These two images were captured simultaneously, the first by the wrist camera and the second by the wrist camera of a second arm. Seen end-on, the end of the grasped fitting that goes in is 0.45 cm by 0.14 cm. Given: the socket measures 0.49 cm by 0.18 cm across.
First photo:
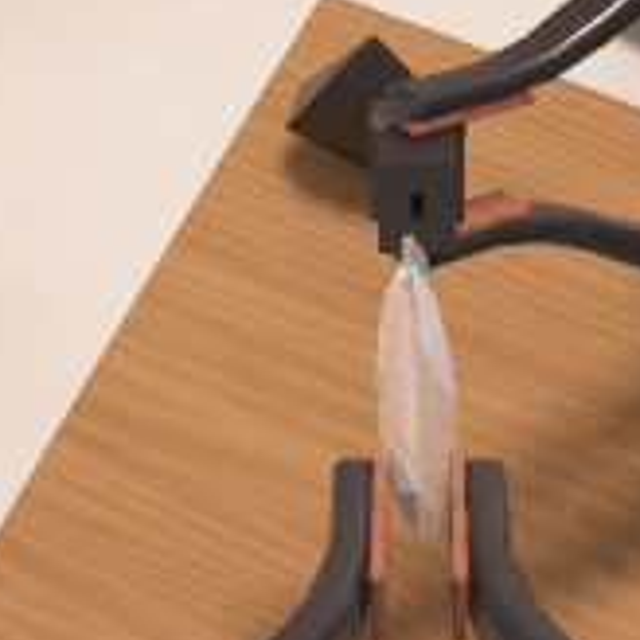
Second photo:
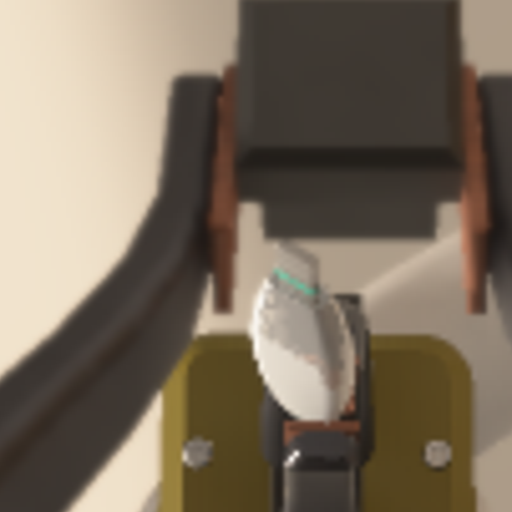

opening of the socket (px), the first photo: [417, 209]
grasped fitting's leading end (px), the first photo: [414, 246]
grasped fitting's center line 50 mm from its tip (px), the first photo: [417, 442]
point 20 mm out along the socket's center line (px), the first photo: [417, 269]
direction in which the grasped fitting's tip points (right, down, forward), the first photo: [0.03, -0.49, 0.87]
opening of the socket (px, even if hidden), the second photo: [349, 176]
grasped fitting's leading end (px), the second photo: [296, 251]
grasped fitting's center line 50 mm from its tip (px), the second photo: [305, 381]
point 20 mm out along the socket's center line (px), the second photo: [349, 245]
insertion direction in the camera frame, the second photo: [0.00, -0.47, -0.88]
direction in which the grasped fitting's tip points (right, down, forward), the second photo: [0.00, -0.47, -0.88]
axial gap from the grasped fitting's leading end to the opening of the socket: 23 mm
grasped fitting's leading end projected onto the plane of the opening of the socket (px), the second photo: [291, 171]
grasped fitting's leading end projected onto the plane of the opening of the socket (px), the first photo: [414, 177]
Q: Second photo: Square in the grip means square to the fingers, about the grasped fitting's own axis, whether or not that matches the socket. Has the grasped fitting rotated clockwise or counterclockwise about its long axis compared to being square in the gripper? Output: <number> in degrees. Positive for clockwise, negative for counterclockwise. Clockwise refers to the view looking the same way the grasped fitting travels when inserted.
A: -32
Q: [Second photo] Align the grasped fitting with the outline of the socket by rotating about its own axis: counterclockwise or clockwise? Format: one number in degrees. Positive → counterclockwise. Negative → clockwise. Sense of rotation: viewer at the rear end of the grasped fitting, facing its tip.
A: -32
